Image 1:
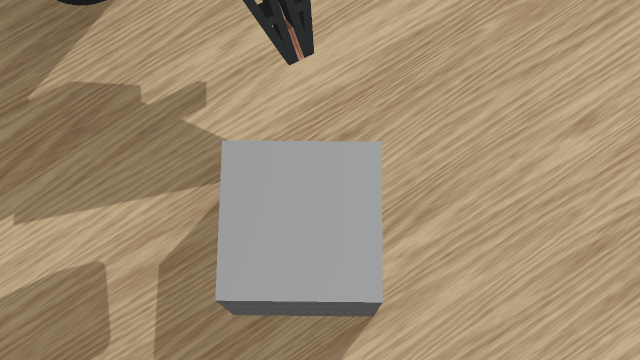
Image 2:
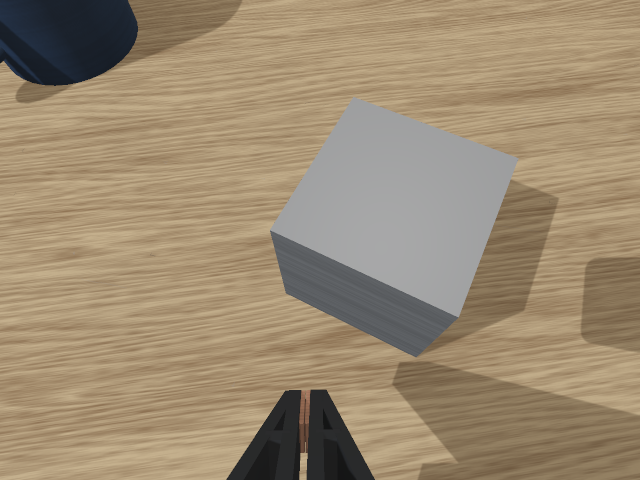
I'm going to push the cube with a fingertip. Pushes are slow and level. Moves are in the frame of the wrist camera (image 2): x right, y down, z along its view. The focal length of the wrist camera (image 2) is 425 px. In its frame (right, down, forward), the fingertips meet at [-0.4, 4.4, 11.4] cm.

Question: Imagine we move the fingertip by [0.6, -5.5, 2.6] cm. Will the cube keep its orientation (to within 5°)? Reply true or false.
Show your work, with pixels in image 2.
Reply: The push goes from [306, 403] to [326, 207].
In image 2, it goes mostly up.
The center of mass is at [386, 234]. Projected to the push's height, it's at [395, 206].
The push's line passes left of the center of mass.
Pushing up, left of the center of mass, turns it clockwise.
Answer: false

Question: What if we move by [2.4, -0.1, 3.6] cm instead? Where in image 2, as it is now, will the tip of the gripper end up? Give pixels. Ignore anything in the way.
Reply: [378, 362]

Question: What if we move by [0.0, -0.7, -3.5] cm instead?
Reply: [300, 438]

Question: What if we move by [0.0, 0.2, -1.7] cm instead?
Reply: [303, 440]

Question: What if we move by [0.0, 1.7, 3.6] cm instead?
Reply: [309, 413]

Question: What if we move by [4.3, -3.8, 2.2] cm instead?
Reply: [444, 259]
